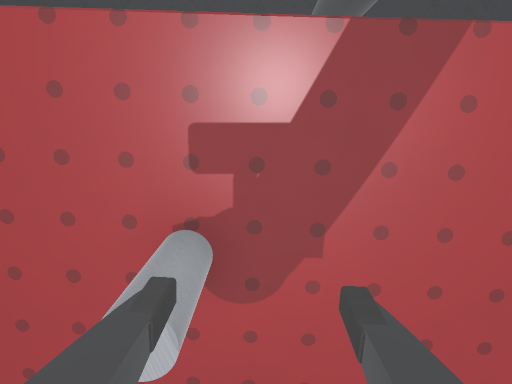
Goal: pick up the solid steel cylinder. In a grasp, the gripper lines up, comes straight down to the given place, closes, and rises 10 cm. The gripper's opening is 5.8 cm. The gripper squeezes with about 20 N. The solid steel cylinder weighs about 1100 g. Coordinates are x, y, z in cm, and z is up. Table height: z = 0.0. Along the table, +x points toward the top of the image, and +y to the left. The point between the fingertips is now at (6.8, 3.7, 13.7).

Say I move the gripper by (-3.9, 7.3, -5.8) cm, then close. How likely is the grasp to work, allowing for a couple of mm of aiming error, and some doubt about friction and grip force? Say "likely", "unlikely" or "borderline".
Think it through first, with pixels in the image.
Open fingertips: (78, 296) and (181, 302)
Their height above the table: 7.9 cm
Way in: a finger hits the solid steel cylinder at (168, 341).
Answer: unlikely

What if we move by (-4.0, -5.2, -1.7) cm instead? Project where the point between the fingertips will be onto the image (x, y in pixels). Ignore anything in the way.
(379, 358)

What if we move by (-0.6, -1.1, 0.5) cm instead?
(290, 317)

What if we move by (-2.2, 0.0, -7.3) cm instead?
(260, 262)
